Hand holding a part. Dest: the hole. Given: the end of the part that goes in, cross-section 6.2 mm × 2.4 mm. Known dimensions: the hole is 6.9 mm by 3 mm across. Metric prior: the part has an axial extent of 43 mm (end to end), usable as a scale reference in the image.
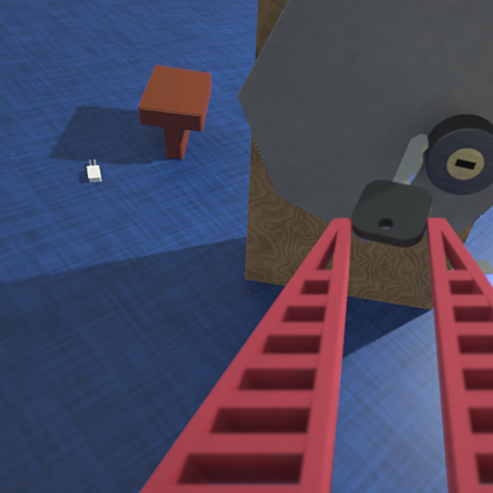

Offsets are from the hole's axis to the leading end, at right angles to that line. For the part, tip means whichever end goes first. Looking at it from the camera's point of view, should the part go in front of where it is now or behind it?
behind
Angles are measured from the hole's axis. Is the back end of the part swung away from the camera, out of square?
Yes
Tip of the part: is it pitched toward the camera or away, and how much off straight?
Toward, 4°
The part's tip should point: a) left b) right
a
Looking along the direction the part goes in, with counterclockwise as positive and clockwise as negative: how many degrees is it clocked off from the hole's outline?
14°
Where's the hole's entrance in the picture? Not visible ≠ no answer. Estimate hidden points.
(465,164)
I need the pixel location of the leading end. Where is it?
(423,137)
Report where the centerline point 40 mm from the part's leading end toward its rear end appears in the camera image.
(384,231)
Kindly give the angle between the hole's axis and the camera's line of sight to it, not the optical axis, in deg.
34°
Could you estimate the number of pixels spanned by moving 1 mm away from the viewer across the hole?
2.5
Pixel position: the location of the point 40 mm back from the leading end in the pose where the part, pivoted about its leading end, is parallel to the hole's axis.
(431,220)
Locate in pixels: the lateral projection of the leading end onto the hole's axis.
(466,167)
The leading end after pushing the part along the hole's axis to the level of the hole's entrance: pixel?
(422,134)
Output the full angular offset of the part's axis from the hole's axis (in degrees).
19°
